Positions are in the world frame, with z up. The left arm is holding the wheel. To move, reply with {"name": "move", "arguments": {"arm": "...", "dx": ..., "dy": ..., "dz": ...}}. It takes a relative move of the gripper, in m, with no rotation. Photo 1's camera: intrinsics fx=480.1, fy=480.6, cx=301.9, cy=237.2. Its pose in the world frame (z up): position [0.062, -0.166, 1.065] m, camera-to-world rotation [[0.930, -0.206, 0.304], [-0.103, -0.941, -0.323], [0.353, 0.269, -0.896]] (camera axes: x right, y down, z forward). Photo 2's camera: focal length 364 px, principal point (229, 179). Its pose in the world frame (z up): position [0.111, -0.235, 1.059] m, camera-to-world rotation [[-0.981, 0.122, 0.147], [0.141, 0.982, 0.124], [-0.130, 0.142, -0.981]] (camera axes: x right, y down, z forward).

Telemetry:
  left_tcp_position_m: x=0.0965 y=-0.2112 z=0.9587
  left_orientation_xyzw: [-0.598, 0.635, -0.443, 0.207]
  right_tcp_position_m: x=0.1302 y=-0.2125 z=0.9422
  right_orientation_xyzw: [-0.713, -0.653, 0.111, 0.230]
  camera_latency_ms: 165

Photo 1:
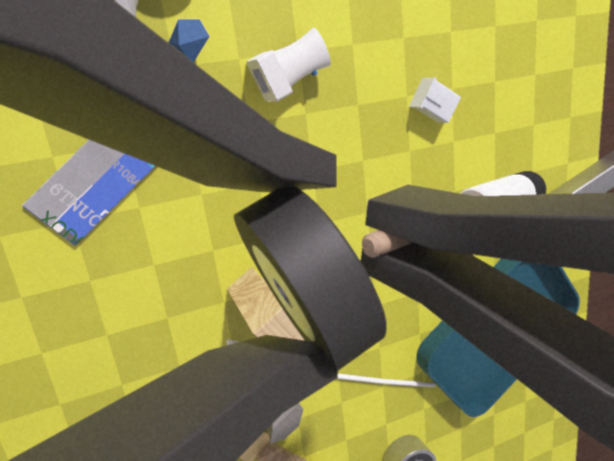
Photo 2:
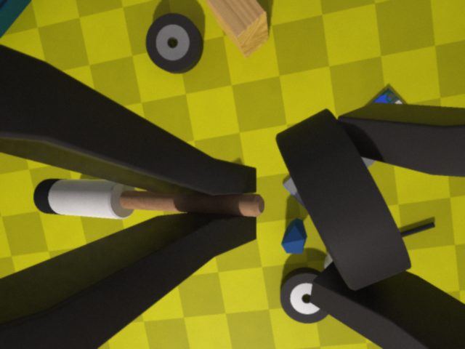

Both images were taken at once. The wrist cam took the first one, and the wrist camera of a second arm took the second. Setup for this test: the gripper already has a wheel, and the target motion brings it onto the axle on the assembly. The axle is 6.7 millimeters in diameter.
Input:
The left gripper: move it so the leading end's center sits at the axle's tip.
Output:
{"name": "move", "arguments": {"arm": "left", "dx": 0.0138, "dy": -0.0013, "dz": -0.0069}}
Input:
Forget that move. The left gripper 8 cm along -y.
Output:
{"name": "move", "arguments": {"arm": "left", "dx": 0.0000, "dy": -0.0800, "dz": 0.0000}}
